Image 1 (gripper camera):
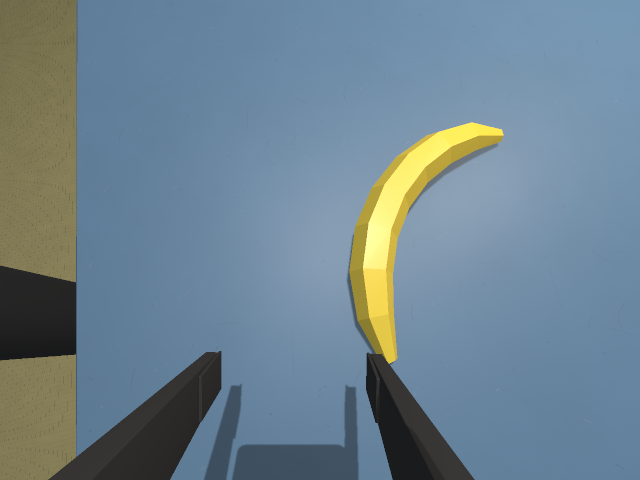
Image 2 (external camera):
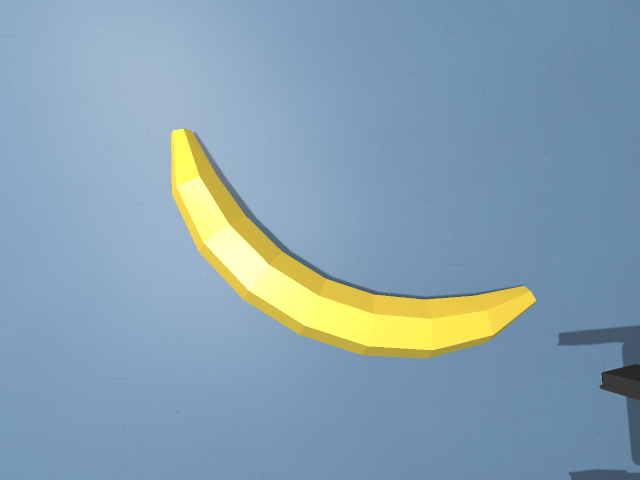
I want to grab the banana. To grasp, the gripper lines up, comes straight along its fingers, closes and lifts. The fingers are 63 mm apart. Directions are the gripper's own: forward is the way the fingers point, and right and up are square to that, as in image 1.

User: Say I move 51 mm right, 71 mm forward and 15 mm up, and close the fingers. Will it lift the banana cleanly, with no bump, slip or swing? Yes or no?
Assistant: Yes

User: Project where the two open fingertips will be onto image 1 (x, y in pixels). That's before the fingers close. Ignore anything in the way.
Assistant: (332, 298) and (427, 299)

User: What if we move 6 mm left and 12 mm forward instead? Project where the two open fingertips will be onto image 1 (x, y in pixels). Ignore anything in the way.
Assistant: (216, 357) and (349, 358)

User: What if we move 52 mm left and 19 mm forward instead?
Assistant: (129, 351) and (256, 352)
